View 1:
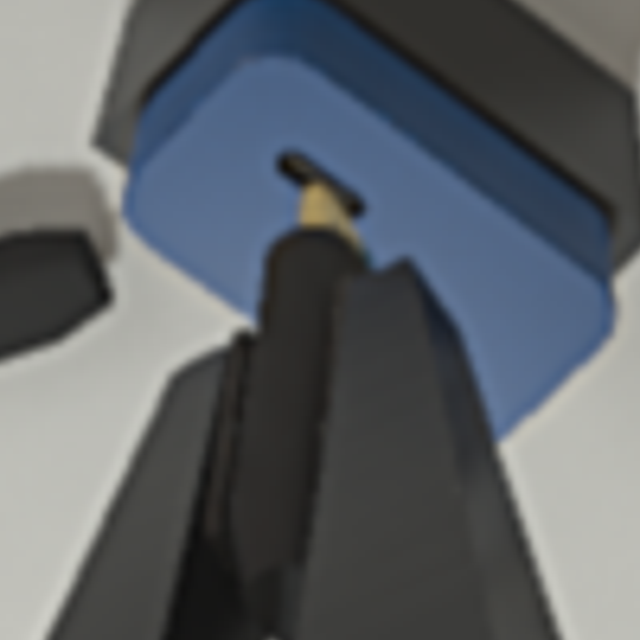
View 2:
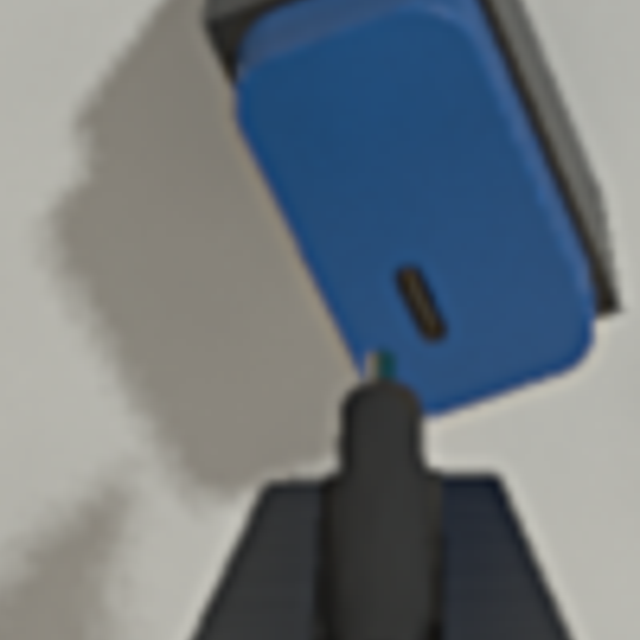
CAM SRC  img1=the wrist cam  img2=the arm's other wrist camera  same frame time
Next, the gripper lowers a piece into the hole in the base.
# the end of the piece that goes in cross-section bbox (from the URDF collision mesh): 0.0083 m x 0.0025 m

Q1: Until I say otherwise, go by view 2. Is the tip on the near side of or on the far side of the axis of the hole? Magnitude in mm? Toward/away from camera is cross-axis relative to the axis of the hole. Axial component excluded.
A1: far side, 2.1 mm
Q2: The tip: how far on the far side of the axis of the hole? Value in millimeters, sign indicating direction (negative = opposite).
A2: 2.1
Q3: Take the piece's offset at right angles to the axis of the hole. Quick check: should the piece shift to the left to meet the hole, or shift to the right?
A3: It should shift to the right.
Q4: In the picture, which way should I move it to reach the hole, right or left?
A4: right
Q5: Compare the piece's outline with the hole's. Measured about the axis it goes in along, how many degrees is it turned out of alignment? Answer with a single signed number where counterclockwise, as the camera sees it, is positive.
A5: -19 degrees
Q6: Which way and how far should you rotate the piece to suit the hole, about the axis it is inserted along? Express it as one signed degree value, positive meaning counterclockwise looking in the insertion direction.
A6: +19°
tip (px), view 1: (337, 229)
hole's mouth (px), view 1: (320, 185)
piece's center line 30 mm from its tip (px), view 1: (313, 515)
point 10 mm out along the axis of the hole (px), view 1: (313, 262)
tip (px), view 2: (383, 389)
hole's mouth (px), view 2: (420, 304)
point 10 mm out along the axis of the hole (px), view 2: (421, 364)
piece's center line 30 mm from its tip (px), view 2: (381, 610)
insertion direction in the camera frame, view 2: [0.01, -0.49, 0.87]
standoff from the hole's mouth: 10.6 mm
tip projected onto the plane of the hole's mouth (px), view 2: (384, 325)
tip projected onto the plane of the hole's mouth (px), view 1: (344, 149)
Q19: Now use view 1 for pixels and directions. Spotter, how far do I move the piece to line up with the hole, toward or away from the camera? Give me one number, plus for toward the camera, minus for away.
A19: -3.5 mm
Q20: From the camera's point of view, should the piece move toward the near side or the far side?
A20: Toward the far side.
